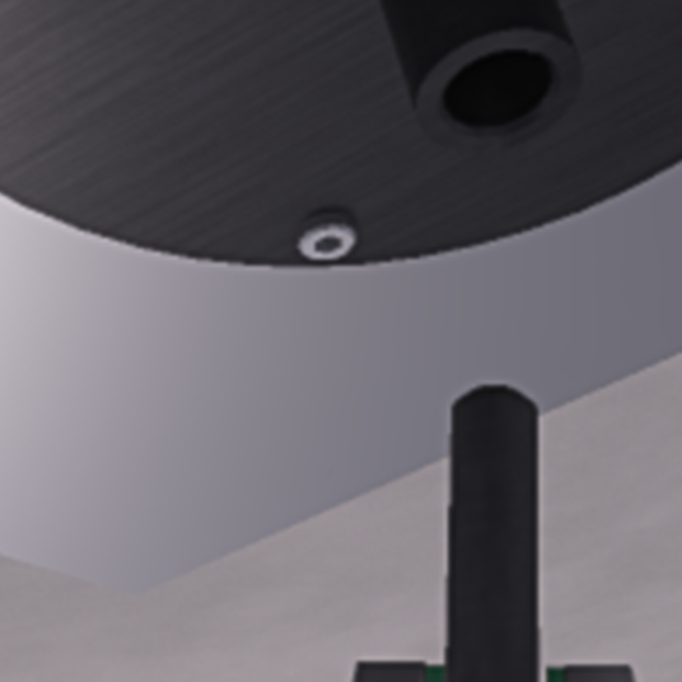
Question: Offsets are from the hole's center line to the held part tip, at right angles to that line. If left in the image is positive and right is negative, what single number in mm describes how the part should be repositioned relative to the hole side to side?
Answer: -9.7 mm
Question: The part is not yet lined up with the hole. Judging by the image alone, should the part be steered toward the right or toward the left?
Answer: Toward the right
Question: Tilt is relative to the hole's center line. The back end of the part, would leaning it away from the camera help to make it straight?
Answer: Yes
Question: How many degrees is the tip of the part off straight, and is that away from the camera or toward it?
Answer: 6.2°, away from the camera
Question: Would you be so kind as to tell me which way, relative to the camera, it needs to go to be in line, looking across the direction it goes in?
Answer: Toward the camera
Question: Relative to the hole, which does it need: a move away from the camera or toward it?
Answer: toward
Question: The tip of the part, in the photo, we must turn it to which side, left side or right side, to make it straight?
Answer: left
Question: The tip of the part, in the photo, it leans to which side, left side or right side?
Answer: right
